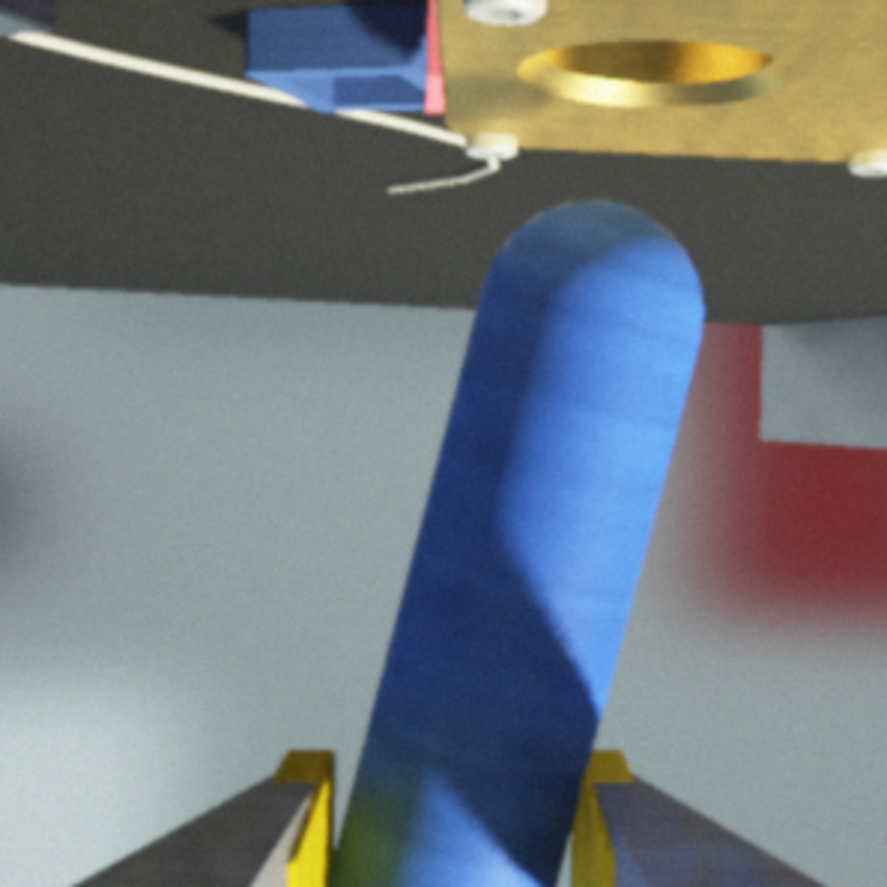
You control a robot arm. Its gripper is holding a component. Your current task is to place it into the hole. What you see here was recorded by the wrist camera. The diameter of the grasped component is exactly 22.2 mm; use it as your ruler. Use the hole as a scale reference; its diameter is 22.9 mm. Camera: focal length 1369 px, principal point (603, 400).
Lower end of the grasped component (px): (619, 206)
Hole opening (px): (656, 76)
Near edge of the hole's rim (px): (658, 46)
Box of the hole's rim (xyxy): [539, 46, 773, 102]
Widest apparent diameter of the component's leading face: 44 px
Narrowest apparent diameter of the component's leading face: 6 px
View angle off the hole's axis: 77 deg
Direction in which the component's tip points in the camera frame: [0.25, -0.97, 0.00]
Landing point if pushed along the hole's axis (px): (622, 81)

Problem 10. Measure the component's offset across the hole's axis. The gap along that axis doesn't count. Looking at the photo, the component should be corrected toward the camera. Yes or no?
Yes

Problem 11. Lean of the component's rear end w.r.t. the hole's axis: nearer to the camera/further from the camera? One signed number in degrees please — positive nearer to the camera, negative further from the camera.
0

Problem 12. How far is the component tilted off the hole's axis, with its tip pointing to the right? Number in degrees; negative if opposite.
13

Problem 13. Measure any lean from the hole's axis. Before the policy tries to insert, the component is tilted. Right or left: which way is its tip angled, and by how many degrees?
Right, 13 degrees
